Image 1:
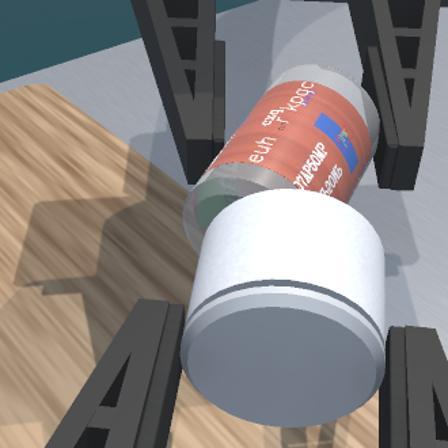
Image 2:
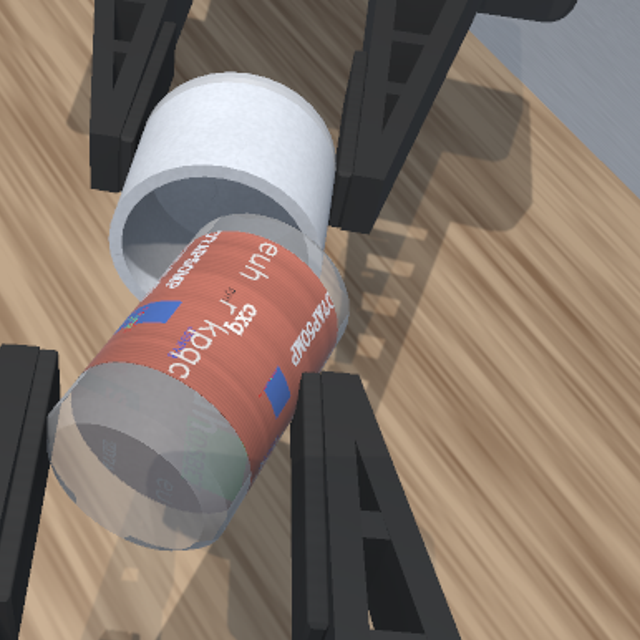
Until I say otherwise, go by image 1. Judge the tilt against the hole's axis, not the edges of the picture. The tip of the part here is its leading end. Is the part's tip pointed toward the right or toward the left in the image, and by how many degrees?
Toward the left, 17.1°
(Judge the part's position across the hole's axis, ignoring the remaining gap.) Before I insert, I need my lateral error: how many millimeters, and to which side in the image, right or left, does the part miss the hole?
8.8 mm, left
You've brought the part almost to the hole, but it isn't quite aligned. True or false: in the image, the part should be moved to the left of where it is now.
False
